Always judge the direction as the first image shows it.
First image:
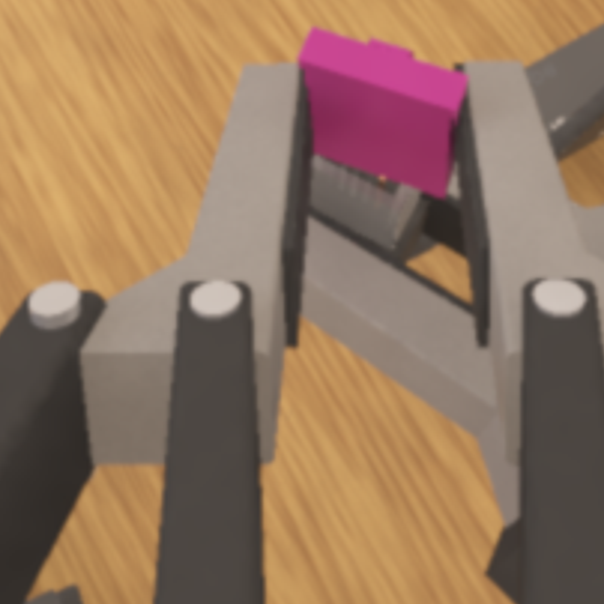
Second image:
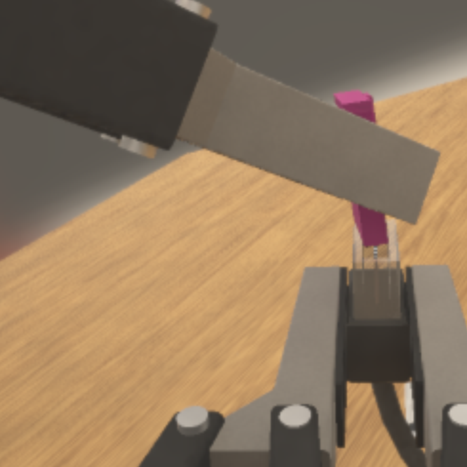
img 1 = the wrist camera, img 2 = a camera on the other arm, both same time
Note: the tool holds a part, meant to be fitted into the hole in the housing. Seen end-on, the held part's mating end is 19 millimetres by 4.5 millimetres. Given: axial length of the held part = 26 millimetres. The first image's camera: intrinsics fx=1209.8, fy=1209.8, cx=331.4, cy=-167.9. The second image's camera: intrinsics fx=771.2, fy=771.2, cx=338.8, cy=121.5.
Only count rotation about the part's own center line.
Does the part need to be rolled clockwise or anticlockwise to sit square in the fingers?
Anticlockwise
